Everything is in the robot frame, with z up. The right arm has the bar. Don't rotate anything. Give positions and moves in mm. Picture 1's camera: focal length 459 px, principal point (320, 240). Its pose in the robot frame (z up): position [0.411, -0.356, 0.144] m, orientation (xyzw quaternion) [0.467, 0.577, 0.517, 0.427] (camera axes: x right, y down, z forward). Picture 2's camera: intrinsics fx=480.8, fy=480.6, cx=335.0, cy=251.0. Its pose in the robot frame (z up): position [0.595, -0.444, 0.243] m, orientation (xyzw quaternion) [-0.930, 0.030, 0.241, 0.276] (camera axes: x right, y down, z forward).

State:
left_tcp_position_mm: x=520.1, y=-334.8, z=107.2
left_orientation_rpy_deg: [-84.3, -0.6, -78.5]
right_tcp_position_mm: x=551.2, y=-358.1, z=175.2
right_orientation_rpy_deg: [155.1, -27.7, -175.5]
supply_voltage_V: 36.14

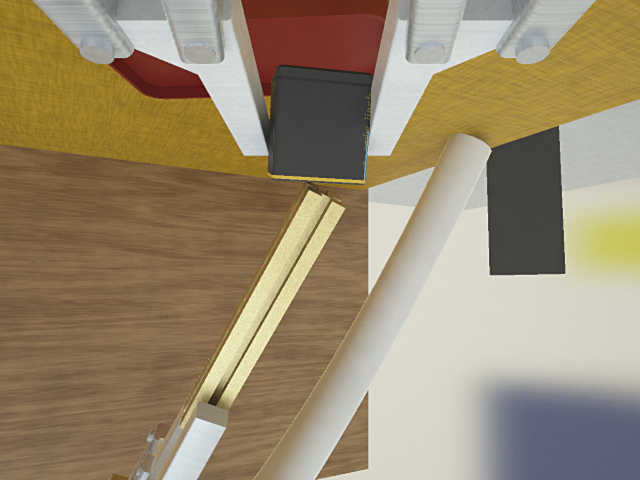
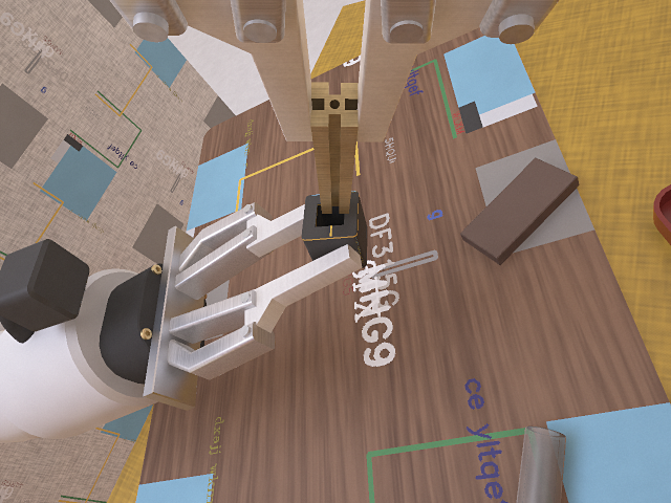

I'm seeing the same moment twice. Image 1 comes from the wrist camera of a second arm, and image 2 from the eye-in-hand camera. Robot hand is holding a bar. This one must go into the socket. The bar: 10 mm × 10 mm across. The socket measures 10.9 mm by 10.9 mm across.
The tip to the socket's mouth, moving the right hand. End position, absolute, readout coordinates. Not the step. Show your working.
Now at x=551.2, y=-358.1, z=175.2
Move by x=-3.2, y=-3.7, z=-2.4
x: 551.2 - 3.2 = 548.0
y: -358.1 - 3.7 = -361.8
z: 175.2 - 2.4 = 172.8
=> x=548.0, y=-361.8, z=172.8

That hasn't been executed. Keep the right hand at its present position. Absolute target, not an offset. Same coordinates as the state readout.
x=551.2, y=-358.1, z=175.2
